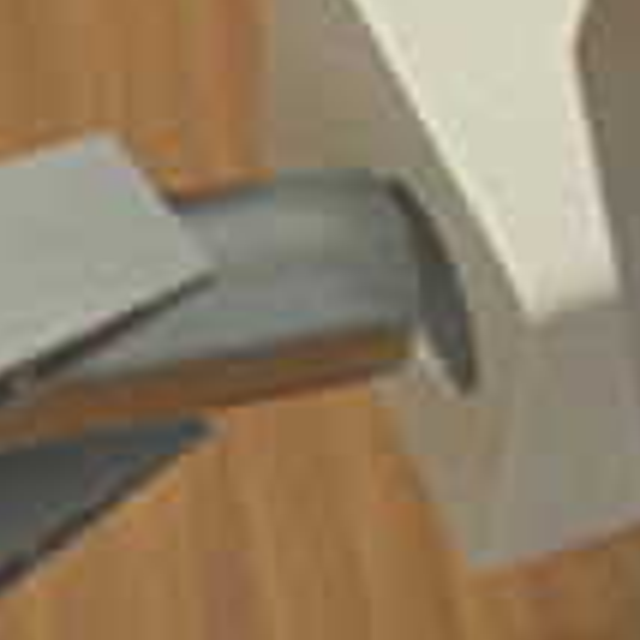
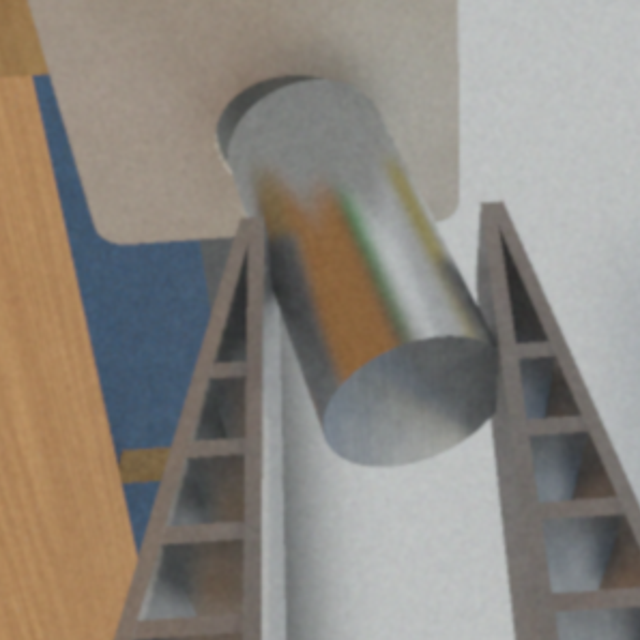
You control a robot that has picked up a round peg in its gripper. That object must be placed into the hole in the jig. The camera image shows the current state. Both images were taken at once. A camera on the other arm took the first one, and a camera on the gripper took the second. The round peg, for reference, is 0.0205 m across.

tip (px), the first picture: (362, 270)
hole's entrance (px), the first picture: (426, 290)
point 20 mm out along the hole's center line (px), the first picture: (227, 356)
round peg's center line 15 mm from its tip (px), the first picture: (218, 295)
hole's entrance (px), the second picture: (297, 140)
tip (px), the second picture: (306, 145)
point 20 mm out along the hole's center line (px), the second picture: (297, 247)
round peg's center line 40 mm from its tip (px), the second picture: (405, 376)
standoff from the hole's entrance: 5 mm
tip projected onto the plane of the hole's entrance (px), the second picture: (306, 120)
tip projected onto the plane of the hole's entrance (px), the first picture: (412, 253)

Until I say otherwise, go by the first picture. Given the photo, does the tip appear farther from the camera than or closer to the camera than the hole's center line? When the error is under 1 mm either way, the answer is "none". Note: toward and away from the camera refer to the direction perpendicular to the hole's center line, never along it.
none

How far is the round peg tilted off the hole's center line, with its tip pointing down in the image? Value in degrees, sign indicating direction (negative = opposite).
7

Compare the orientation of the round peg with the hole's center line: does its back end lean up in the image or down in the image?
up

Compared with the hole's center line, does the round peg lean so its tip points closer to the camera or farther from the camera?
farther

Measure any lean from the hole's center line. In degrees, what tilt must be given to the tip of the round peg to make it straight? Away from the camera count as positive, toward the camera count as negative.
-13°
